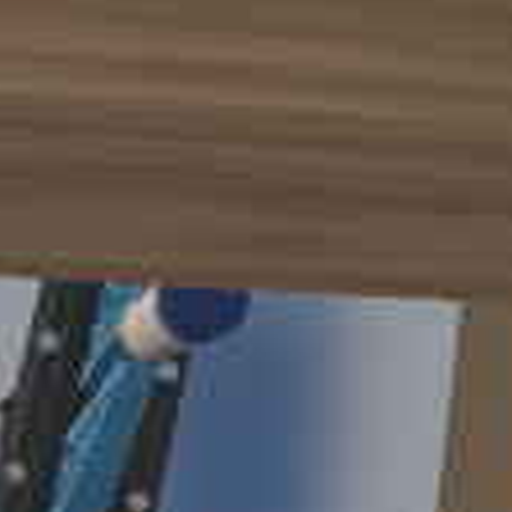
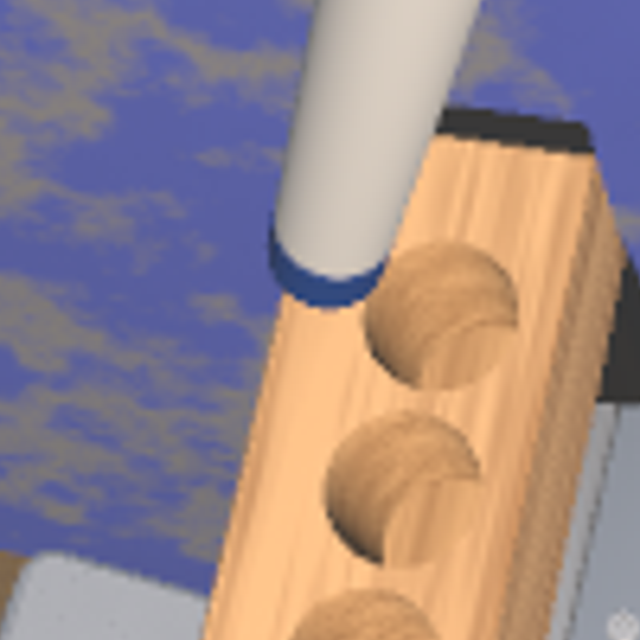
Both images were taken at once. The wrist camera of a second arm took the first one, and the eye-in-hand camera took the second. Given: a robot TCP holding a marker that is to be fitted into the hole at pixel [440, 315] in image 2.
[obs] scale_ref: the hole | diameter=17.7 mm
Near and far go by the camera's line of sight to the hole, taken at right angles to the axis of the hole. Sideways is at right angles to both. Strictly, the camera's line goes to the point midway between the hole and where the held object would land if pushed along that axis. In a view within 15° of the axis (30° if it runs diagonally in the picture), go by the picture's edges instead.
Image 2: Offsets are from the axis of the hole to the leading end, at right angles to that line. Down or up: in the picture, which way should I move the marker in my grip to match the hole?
up
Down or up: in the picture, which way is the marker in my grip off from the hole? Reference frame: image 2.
down
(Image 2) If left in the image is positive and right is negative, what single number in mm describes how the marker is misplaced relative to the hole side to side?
+3.6 mm
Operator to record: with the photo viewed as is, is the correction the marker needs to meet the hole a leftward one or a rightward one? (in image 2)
Rightward
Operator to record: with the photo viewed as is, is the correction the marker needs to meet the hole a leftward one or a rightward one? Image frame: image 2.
Rightward
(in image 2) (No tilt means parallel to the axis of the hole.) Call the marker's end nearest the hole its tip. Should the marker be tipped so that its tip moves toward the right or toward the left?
Its tip should move toward the right.
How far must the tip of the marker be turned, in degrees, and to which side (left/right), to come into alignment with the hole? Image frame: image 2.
18 degrees, right
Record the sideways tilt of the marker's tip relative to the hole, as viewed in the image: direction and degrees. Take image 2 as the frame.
Left, 18°
